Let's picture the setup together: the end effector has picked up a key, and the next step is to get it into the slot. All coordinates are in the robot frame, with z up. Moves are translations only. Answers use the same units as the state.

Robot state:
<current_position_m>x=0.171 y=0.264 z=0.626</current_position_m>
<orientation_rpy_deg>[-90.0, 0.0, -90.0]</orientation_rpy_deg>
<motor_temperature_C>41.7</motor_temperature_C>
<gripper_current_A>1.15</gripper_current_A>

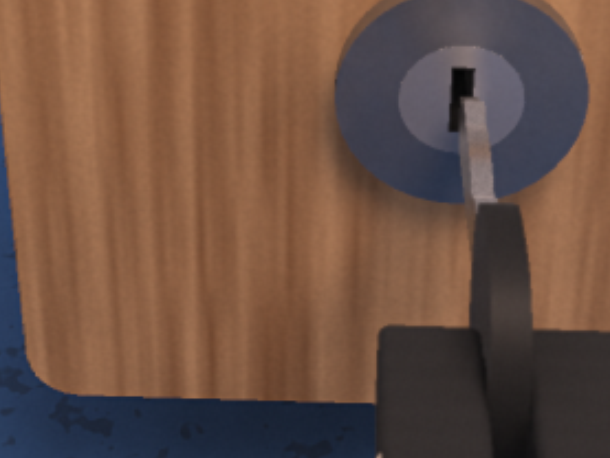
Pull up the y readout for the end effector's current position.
0.264 m
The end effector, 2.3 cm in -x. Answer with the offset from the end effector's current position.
x=-0.023 y=0.000 z=0.000
